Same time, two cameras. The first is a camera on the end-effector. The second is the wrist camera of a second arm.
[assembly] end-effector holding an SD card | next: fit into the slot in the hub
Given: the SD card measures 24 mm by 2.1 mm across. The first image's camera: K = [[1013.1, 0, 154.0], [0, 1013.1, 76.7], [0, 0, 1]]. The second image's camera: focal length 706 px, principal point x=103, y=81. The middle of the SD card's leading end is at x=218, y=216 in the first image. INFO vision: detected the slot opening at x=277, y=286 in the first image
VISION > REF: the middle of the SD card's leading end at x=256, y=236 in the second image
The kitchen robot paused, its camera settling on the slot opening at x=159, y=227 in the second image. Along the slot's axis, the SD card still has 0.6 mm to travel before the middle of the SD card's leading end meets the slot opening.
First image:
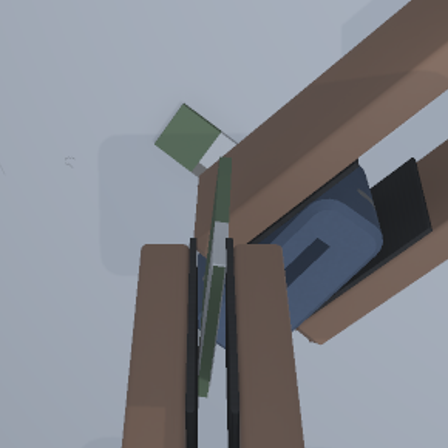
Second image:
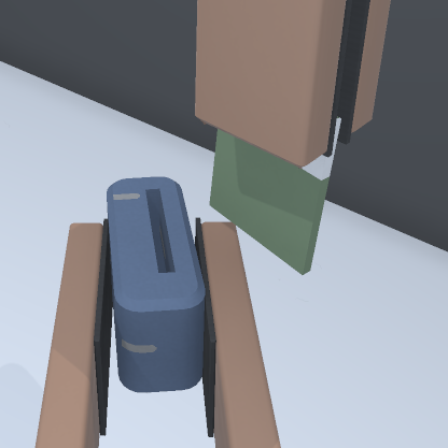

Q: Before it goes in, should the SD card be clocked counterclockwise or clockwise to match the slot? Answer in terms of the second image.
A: clockwise
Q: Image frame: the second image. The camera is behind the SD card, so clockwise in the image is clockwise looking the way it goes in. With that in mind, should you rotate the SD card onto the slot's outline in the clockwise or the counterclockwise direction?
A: Rotate it in the clockwise direction.
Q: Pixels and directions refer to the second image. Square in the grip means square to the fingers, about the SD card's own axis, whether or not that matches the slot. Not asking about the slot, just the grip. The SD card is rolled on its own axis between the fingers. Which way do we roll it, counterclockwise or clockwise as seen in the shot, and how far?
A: Counterclockwise, 7°
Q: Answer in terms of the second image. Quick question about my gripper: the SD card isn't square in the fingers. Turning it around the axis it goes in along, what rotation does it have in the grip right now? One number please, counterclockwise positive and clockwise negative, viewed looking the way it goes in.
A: -7°
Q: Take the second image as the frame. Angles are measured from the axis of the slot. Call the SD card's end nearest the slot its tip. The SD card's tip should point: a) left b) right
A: b
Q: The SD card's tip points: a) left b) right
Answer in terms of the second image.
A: a
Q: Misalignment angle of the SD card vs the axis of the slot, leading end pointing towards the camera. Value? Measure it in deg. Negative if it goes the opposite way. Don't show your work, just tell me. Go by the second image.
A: +1
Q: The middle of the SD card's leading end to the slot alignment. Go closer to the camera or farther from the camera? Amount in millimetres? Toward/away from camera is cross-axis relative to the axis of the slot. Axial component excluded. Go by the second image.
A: farther, 1.5 mm
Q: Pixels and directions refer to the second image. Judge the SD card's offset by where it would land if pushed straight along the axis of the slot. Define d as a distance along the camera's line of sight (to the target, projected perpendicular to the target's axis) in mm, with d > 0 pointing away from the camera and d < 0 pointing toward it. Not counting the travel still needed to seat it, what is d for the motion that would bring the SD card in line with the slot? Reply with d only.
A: 1.5
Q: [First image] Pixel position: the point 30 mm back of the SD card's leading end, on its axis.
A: x=210, y=325
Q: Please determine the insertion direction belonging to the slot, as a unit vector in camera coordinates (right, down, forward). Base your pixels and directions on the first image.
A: [0.05, -0.44, 0.90]
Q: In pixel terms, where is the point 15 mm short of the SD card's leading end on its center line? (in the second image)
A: x=266, y=171
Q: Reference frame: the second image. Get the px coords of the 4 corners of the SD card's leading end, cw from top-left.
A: x=209, y=206, x=216, y=202, x=310, y=271, x=302, y=276
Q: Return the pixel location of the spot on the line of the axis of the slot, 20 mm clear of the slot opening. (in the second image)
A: x=158, y=141
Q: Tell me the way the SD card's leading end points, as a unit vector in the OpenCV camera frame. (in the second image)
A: [-0.02, 0.88, 0.47]
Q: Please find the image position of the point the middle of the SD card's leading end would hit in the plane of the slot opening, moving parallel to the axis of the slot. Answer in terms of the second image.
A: x=256, y=239
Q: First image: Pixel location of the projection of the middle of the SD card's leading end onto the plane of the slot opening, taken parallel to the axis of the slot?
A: x=218, y=215
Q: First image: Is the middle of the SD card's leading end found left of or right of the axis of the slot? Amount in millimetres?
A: left, 9.7 mm
